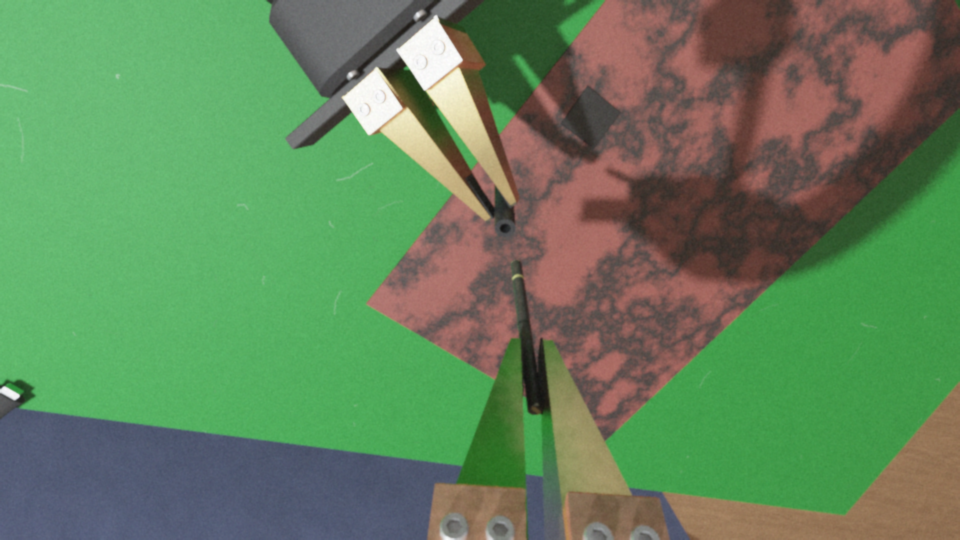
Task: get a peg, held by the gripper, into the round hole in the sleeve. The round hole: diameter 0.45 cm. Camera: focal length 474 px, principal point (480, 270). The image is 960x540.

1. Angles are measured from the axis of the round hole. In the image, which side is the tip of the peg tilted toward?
Left
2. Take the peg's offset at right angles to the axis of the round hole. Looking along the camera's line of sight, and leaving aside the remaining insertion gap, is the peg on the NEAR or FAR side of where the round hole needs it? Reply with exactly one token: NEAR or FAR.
FAR
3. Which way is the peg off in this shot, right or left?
It's off to the right.
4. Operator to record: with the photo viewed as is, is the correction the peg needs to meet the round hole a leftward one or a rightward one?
Leftward
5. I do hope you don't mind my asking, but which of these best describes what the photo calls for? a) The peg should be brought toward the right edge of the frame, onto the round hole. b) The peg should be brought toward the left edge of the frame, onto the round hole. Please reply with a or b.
b
